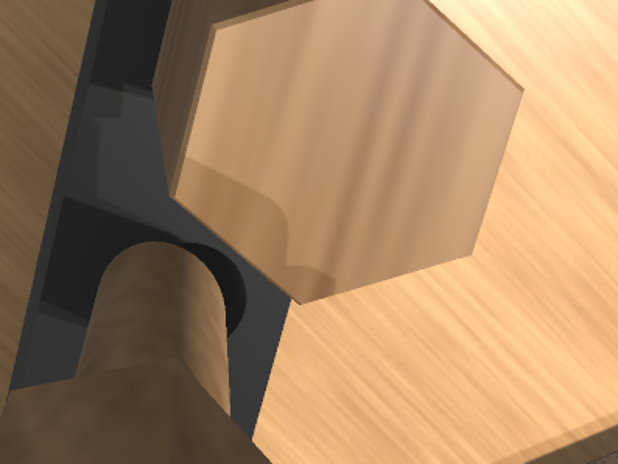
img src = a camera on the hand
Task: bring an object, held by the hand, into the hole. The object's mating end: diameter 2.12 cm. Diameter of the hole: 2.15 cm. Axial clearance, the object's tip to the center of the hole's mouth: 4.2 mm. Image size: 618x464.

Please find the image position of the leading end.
(160, 308)

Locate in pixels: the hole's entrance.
(184, 298)

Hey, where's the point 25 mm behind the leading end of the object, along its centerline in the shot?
(146, 446)

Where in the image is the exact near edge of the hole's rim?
(177, 242)

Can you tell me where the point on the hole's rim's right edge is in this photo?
(246, 291)

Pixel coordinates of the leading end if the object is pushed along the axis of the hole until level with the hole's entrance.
(158, 287)

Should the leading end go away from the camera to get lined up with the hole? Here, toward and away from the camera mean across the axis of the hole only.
Yes

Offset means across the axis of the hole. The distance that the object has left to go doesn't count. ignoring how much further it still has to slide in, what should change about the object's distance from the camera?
make it farther

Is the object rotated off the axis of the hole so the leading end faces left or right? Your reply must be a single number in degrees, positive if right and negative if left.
8

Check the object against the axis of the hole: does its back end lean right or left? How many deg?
Left, 8°

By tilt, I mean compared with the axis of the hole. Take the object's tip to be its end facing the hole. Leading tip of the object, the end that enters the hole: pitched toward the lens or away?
Away

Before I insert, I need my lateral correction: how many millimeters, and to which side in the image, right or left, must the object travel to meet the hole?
4.3 mm, right

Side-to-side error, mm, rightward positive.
-4.3 mm
